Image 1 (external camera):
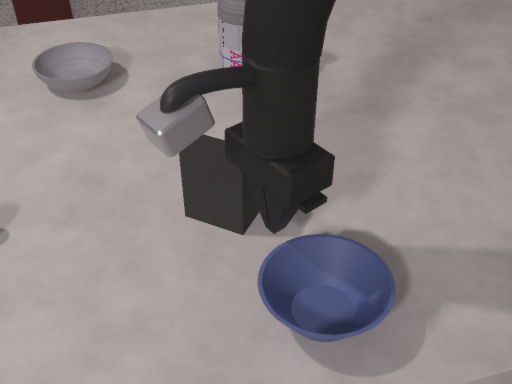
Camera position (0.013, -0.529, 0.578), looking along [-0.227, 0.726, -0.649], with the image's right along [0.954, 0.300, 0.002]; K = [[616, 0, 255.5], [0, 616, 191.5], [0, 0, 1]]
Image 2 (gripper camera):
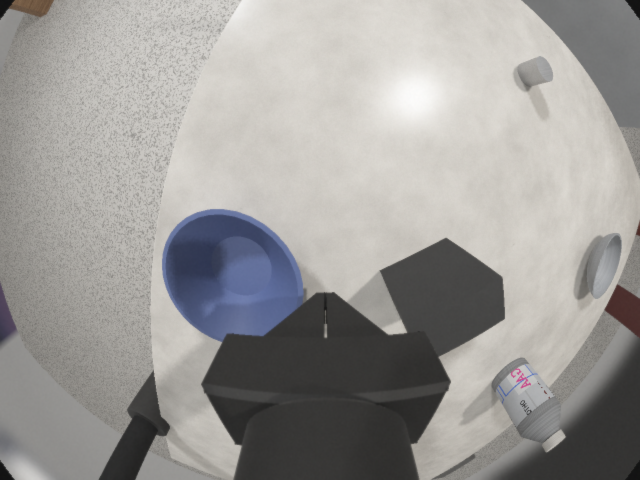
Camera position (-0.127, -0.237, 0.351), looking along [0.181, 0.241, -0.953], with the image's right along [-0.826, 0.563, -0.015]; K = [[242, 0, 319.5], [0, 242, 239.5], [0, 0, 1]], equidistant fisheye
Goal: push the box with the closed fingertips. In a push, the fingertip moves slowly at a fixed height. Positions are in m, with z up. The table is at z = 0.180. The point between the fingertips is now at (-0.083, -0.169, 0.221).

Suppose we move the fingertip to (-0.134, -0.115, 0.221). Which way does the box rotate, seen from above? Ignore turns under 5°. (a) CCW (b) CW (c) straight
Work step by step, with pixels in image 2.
The push goes from (325, 300) to (428, 315).
In image 2, it goes mostly right.
The center of mass is at (438, 293).
The push's line passes below the center of mass.
Pushing right, below the center of mass, turns it counterclockwise.
Answer: a

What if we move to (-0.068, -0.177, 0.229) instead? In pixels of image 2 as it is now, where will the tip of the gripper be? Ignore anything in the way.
(298, 309)

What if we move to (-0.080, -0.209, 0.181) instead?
(291, 233)

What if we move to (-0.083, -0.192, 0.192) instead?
(307, 255)

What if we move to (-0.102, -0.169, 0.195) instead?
(348, 267)

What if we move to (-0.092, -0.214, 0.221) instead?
(295, 235)
